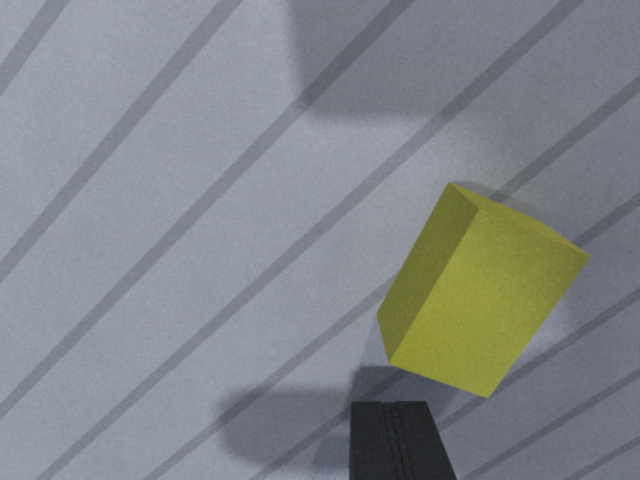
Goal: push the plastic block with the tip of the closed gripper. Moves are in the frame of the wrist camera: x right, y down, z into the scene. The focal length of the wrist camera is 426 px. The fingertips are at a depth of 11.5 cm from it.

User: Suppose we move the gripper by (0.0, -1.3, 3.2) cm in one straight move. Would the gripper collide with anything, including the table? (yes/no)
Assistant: yes
